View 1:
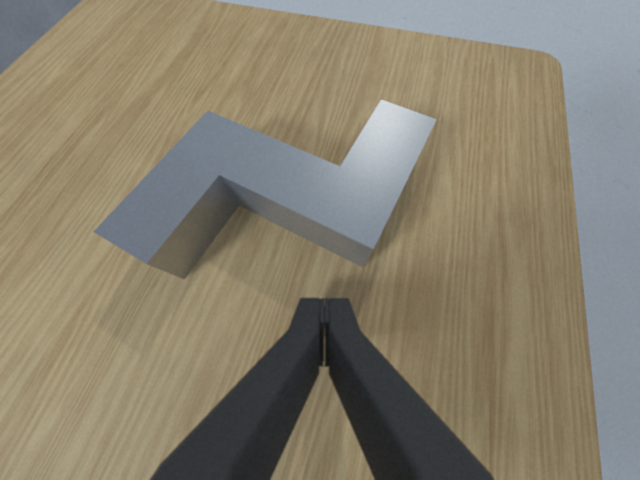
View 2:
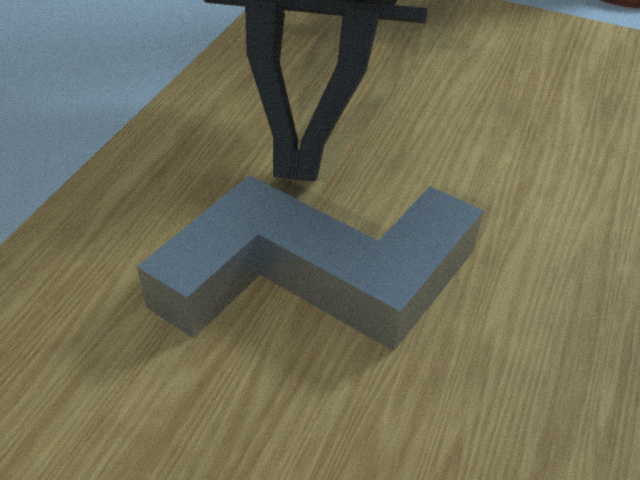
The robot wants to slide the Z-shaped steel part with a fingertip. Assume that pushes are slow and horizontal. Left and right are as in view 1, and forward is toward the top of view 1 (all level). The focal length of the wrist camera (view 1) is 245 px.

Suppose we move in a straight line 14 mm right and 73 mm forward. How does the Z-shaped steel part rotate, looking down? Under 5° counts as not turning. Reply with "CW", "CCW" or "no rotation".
CCW
